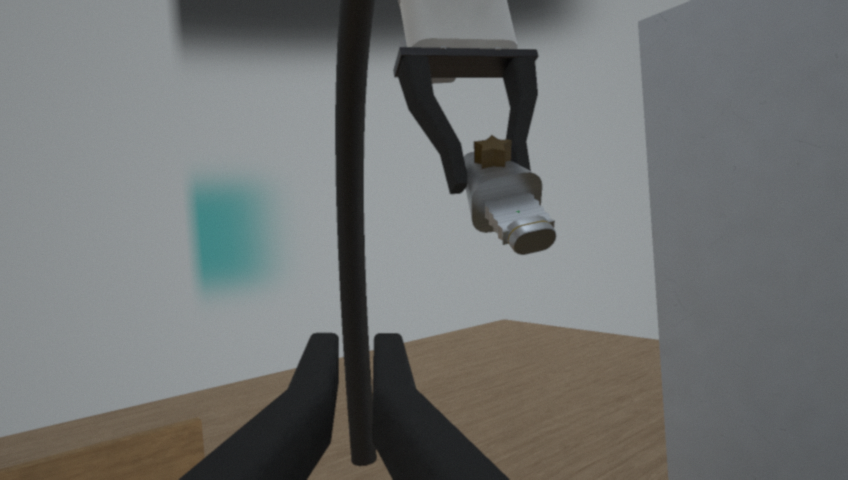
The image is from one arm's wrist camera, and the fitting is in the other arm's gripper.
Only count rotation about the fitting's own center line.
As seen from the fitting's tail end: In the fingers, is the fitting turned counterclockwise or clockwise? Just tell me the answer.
Clockwise

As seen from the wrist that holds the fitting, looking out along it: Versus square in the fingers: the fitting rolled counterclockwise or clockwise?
Clockwise

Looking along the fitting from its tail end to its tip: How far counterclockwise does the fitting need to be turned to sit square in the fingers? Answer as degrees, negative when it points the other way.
9

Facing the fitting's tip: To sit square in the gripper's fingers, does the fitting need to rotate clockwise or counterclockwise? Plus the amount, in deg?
Clockwise, 9 degrees
